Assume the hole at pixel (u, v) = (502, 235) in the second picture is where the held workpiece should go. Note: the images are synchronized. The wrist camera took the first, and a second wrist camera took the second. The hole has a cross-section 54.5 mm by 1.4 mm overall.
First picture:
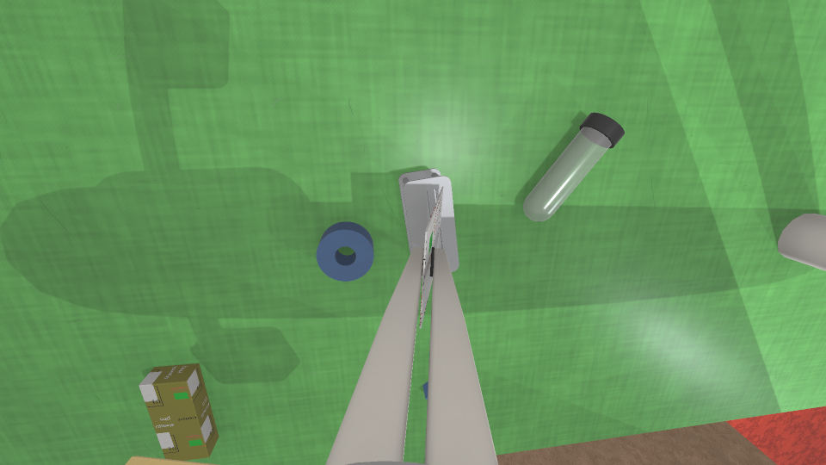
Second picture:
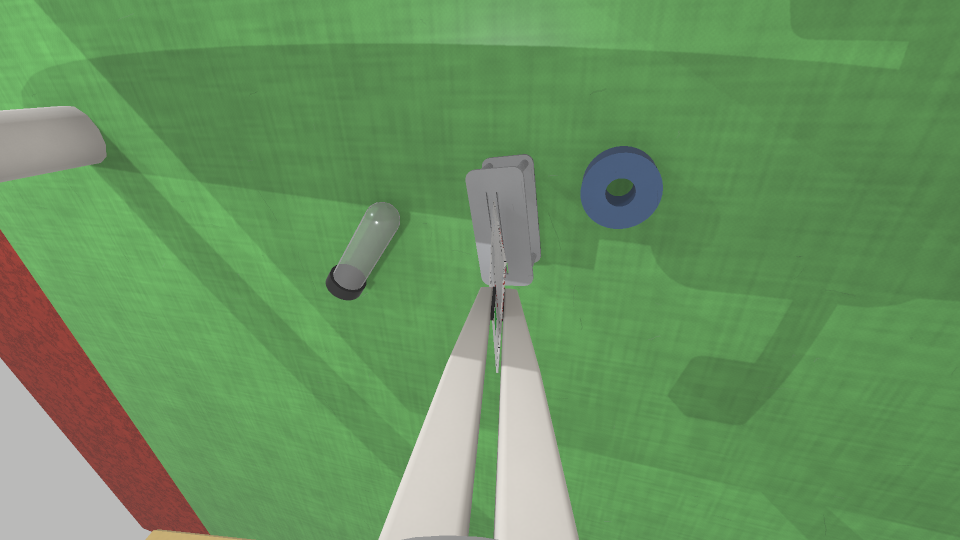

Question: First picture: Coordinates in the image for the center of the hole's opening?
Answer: (430, 226)
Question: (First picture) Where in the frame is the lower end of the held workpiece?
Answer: (440, 222)
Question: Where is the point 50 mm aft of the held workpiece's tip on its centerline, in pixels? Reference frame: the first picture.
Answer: (431, 251)
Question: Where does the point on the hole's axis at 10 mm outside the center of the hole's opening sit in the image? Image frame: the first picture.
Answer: (433, 230)
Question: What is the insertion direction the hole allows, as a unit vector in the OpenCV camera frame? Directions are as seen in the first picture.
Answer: [-0.14, -0.34, 0.93]
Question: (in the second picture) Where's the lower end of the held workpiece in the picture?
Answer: (491, 243)
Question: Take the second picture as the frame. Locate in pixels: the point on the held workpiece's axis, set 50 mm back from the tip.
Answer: (496, 281)
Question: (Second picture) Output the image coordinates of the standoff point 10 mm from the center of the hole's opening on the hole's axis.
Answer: (498, 241)
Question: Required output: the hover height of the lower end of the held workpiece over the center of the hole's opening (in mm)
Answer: 4.9 mm
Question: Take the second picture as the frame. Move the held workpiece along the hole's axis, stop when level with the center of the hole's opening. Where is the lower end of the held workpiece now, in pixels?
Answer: (493, 240)
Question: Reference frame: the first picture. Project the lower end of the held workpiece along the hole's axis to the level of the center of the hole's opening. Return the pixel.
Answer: (438, 220)
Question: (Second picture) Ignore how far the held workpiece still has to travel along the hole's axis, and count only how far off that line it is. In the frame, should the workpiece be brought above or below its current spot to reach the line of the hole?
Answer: Above
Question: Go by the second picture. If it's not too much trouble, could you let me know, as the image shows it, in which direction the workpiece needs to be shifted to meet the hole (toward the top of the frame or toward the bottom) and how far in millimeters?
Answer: Toward the top of the frame, 4.2 mm
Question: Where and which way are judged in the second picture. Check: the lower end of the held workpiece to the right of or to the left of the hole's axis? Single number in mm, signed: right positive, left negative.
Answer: -5.7
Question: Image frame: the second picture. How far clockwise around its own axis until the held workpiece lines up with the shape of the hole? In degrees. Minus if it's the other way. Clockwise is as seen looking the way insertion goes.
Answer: -10
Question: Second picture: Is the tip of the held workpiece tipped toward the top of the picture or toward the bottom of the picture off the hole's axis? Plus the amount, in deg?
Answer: down, 2°
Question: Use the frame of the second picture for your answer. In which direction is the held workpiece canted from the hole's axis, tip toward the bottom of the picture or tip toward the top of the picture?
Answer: down
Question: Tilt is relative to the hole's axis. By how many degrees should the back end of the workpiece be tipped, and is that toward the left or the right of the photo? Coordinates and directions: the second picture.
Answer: 17°, toward the left.
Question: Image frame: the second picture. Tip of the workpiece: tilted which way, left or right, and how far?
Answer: 17° to the left
